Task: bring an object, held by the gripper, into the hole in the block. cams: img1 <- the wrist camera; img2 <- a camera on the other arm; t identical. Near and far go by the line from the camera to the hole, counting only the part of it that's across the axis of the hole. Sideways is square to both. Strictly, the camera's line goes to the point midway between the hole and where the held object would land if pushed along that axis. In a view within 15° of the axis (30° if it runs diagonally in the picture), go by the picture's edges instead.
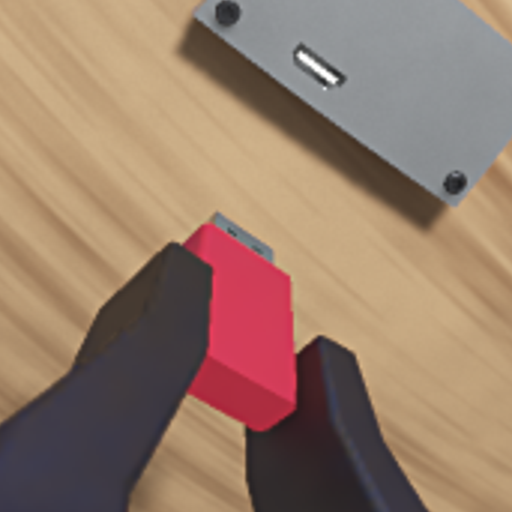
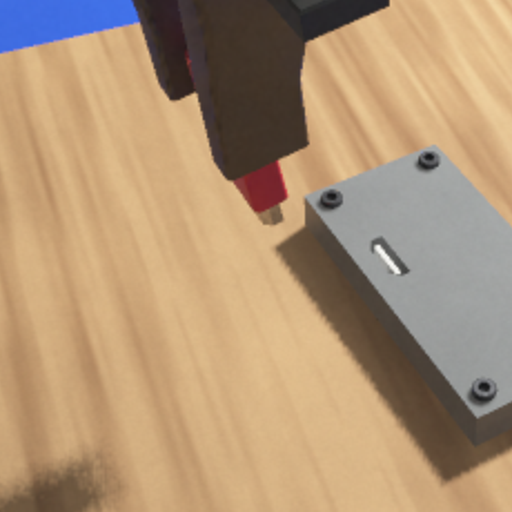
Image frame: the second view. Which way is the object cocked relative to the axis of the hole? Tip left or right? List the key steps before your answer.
Tip at (262, 207)
10 mm back along its center line: (253, 177)
If it were straight, that would be at (259, 175)
The difference has a component of 6.5 px left
At about 4.49 px/mm, that's 6.5 / 4.49 = 1.4 mm
Its back end leans asin(1.4 / 10) = 8° that way, so its tip points right
=> right
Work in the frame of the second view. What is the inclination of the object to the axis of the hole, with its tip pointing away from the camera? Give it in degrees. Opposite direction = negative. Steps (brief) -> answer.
Tip at (262, 207)
10 mm back along its center line: (253, 177)
If it were straight, that would be at (259, 175)
The difference has a component of 1.8 px towards the camera
At about 3.06 px/mm, that's 1.8 / 3.06 = 0.6 mm
Its back end leans asin(0.6 / 10) = 3° that way, so its tip points away from the camera
=> 3
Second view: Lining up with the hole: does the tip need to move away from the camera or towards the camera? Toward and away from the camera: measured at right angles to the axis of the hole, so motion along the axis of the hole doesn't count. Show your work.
The second view: tip at (262, 207), hole at (387, 257)
The first view: tip at (238, 237), hole at (317, 68)
Let g be the gap along the axis, d the offset away from the second view's camera, and s the offset to the right in the second view
s ≈ -29.8 mm
In the second view it looks 11.1 mm out along the axis: 0.69 g + 0.73 d + 0.05 s = 11.1
In the first view it looks 15.9 mm out along the axis: 0.28 g - 0.92 d + 0.27 s = 15.9
Solving: g = 34.6 mm, d = -15.5 mm
=> away
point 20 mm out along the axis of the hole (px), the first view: (335, 89)
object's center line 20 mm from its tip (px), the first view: (233, 297)
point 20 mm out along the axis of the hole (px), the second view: (387, 201)
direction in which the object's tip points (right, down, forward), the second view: [0.14, 0.69, 0.71]
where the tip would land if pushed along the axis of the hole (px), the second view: (270, 306)
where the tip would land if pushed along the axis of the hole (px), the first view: (227, 175)
